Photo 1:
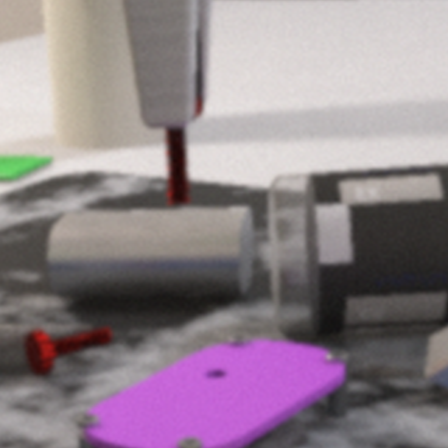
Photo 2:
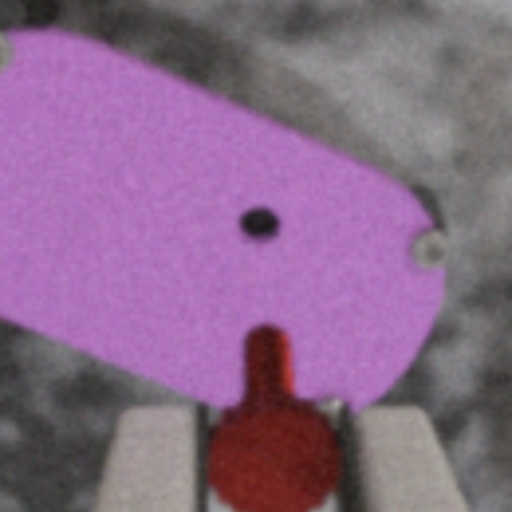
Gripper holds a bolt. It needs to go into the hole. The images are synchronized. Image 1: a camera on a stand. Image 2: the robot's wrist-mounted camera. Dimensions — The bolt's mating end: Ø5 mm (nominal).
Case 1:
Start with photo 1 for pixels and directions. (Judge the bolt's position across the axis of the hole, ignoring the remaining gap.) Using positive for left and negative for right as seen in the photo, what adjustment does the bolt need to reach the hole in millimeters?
-6.0 mm
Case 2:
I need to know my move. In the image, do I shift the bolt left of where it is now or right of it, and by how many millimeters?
Right of it, 6.0 mm
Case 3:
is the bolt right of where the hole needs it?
no
